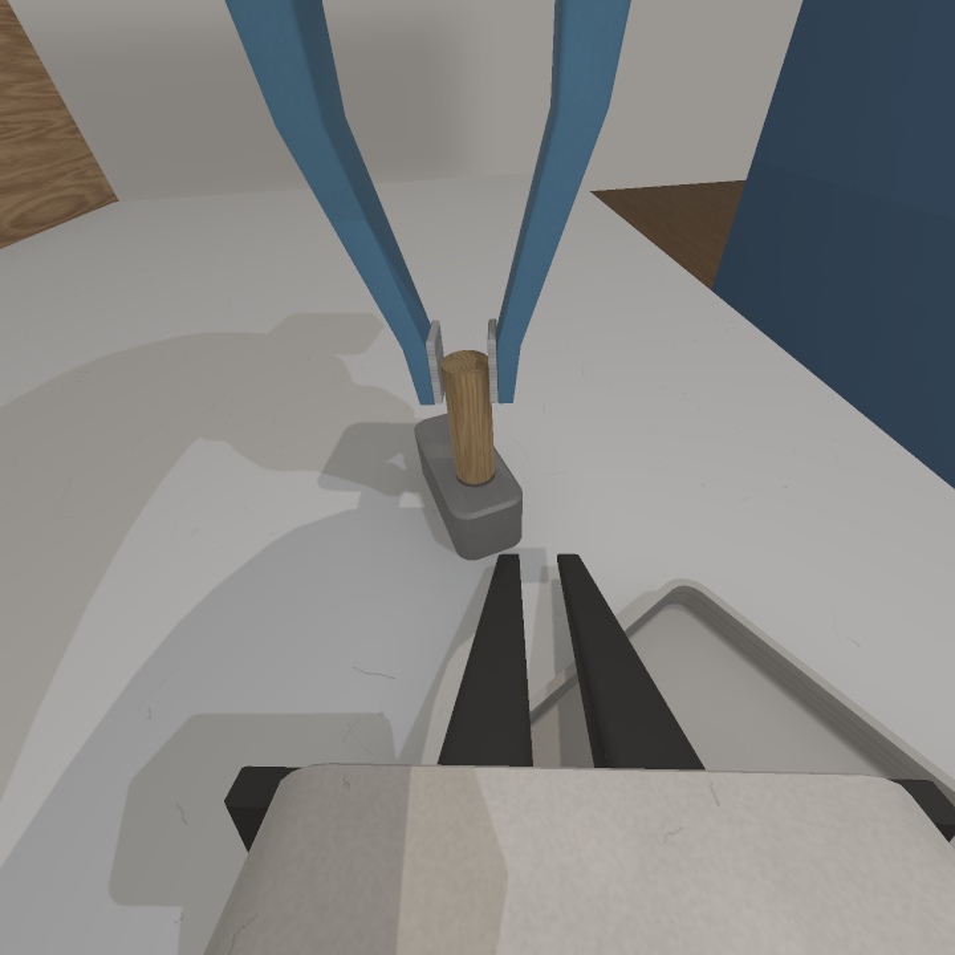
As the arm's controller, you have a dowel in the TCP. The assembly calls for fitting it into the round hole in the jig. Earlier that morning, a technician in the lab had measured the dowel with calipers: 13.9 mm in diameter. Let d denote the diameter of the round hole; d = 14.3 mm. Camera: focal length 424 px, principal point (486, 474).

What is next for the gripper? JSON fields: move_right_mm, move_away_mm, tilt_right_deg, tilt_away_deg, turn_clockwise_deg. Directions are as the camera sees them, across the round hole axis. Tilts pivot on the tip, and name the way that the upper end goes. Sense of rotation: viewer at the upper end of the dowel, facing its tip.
{"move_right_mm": 0.0, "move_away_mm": 0.0, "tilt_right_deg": 0, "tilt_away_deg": 0, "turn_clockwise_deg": 0}
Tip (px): (475, 470)
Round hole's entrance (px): (475, 473)
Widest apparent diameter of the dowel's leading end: 39 px
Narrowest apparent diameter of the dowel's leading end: 27 px
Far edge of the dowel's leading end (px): (474, 457)
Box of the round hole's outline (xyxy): [455, 459, 495, 487]
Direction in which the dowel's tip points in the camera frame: [0.05, 0.72, 0.69]
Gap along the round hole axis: 1.5 mm
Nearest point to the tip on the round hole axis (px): (475, 470)
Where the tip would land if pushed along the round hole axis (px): (475, 473)
